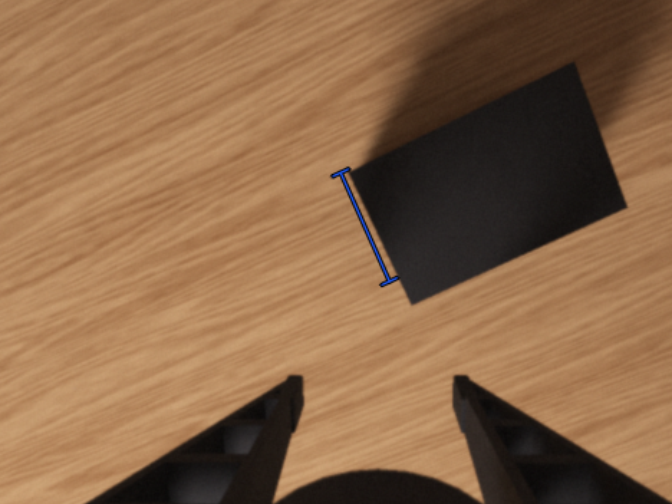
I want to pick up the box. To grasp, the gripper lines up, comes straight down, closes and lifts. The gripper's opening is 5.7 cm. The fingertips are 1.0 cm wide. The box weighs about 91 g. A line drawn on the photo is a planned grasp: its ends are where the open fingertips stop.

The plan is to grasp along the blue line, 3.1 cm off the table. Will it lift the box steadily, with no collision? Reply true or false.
false
